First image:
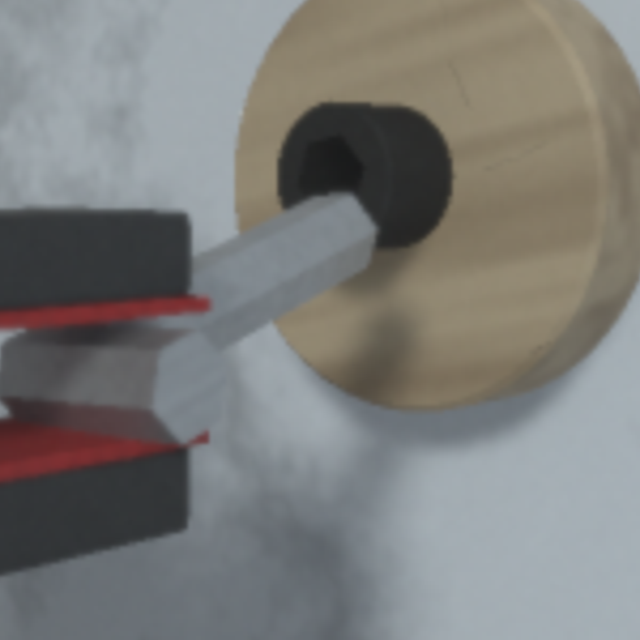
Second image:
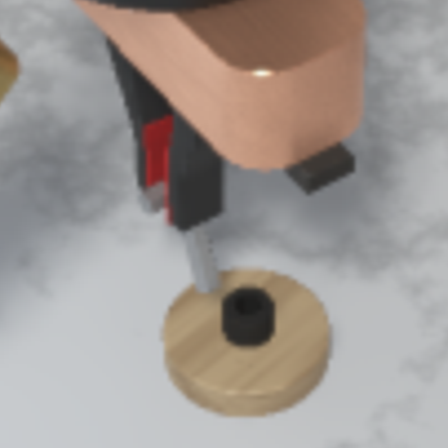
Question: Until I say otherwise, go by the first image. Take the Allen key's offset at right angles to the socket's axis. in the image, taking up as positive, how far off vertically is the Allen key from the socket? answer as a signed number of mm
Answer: -4.4 mm
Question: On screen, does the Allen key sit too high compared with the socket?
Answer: No
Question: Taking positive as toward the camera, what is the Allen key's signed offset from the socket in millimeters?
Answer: +8.7 mm
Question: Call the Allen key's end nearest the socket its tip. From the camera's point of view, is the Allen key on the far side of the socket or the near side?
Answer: The near side
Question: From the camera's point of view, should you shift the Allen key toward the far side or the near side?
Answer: The far side
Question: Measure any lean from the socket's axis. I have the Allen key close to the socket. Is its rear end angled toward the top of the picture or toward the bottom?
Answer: Bottom
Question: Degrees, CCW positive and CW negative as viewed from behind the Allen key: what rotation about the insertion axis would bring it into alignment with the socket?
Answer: 10°
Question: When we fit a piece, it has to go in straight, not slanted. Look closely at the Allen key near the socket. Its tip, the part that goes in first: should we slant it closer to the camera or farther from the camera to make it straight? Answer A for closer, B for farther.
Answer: A
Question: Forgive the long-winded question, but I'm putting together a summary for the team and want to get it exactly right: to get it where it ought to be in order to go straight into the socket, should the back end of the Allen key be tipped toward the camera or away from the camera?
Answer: Away
